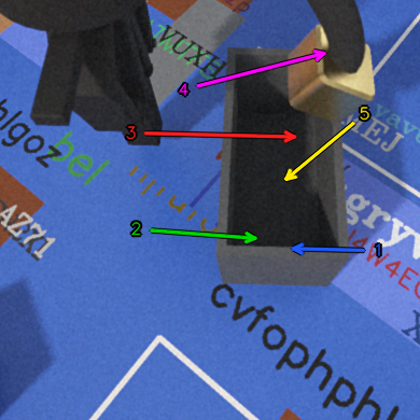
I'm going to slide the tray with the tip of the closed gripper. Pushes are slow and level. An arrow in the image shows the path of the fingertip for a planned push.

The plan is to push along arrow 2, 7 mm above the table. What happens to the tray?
It slides, and turns counterclockwise by about 15° (seen from above).

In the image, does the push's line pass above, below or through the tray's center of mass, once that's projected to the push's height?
Below it

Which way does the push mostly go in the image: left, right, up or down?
right
